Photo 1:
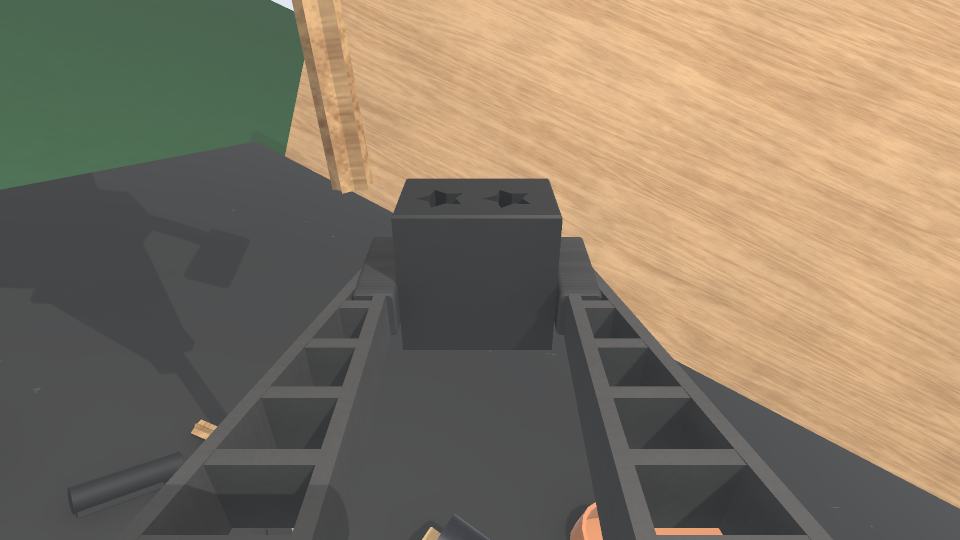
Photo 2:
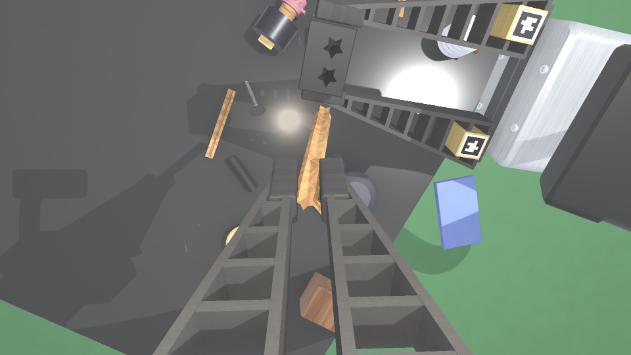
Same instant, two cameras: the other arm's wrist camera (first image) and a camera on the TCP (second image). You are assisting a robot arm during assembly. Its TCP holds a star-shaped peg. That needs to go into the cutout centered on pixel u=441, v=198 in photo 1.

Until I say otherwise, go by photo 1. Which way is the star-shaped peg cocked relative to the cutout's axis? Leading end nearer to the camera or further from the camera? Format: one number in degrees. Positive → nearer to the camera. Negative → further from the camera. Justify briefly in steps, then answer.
If it were straight, the star-shaped peg would be seen about 71° from end-on
It's seen about 77° from end-on
Its back end leans 77 - 71 = 6° further from the camera, so its leading end points nearer to the camera
Answer: 6
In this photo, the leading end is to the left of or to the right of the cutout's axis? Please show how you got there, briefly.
Leading end at (353, 187), cutout at (441, 198)
Gap along the axis ≈ 3.1 mm
Pushed straight in, it lands at (355, 201)
Its miss has a component of 85.6 px to the left
Scale that way ≈ 4.65 px/mm
Offset = 85.6 / 4.65 = 18.4 mm
Answer: left
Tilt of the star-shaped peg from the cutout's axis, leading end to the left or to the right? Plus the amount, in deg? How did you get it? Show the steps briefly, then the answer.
Leading end at (353, 187)
30 mm back along its center line: (323, 33)
If it were straight, that would be at (334, 32)
The difference has a component of 12.9 px to the left
At about 5.5 px/mm, that's 12.9 / 5.5 = 2.3 mm
Its back end leans asin(2.3 / 30) = 4° that way, so its leading end points to the right
Answer: right, 4 deg
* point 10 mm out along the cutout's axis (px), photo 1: (439, 153)
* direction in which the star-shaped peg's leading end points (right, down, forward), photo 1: [0.09, 0.91, 0.40]
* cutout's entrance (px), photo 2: (327, 76)
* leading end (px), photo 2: (324, 112)
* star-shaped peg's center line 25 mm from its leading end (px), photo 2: (319, 131)
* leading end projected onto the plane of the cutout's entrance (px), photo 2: (323, 110)
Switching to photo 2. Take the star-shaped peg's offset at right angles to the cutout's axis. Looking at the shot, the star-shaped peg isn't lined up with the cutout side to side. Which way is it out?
Left
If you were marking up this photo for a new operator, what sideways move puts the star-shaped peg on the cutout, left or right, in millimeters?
Right, 1.7 mm
